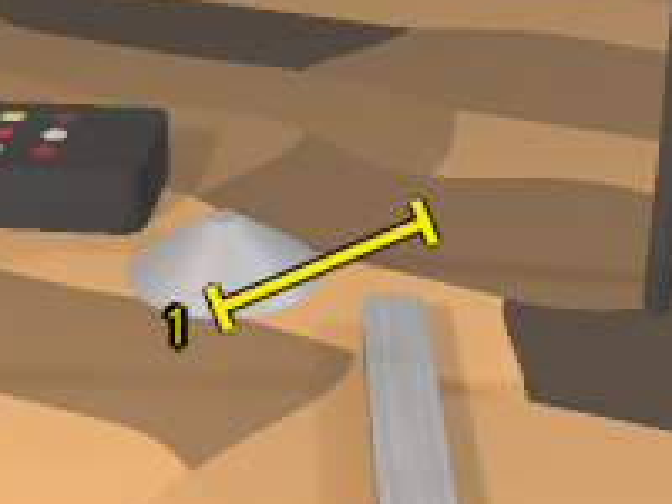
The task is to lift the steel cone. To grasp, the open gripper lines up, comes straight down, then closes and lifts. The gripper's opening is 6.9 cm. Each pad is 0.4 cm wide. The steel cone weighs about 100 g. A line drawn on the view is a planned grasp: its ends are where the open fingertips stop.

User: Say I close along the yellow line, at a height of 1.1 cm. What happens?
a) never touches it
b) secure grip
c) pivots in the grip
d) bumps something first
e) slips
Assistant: a
